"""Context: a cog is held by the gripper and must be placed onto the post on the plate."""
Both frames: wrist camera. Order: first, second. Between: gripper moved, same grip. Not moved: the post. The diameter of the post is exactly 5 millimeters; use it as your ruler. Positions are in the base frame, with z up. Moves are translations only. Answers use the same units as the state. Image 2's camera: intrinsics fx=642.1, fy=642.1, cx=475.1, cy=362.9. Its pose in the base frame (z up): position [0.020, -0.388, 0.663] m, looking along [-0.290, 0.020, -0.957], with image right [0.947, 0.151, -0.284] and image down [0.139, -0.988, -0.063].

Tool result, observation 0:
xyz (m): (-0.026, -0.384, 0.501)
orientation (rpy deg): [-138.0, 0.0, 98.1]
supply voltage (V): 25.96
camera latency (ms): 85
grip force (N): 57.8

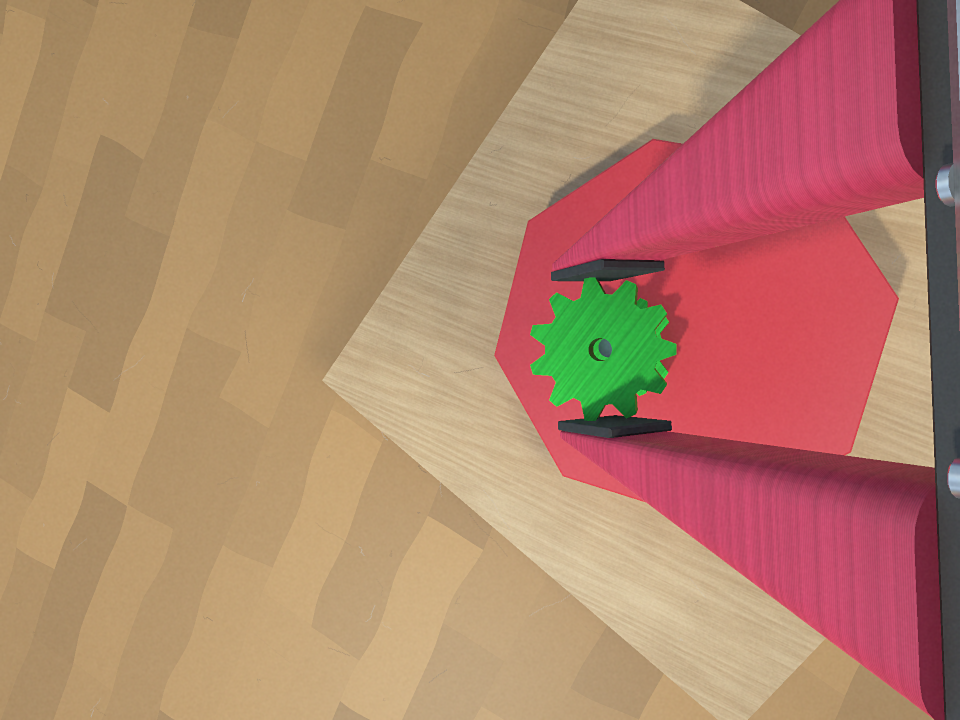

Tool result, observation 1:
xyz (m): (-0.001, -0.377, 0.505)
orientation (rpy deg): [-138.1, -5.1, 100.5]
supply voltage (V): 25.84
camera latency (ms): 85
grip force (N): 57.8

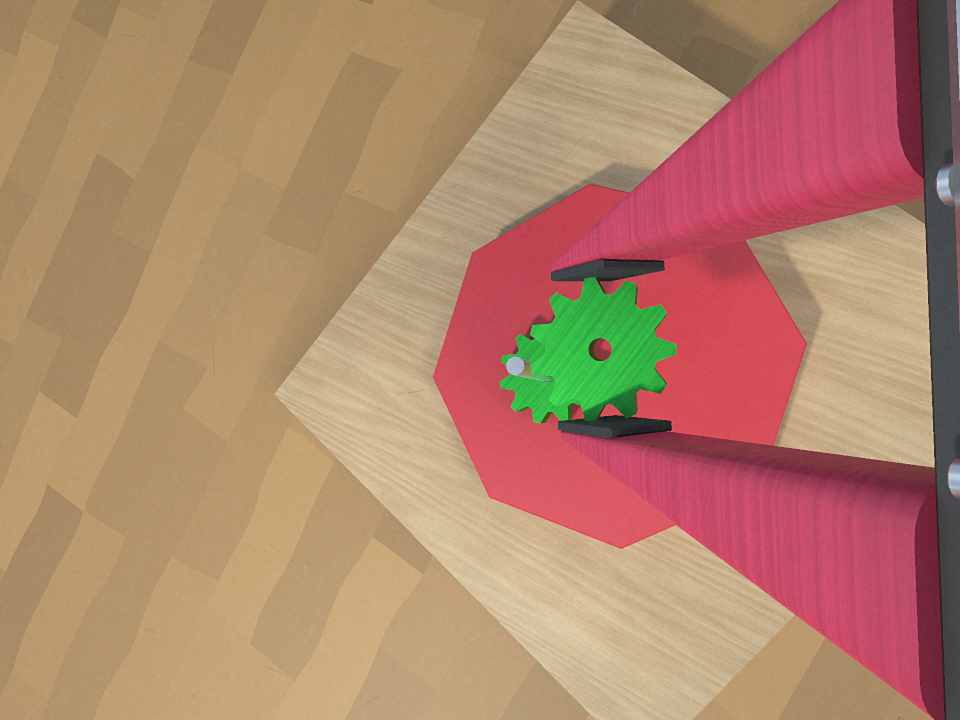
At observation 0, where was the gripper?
(-0.026, -0.384, 0.501)

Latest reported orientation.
[-138.1, -5.1, 100.5]
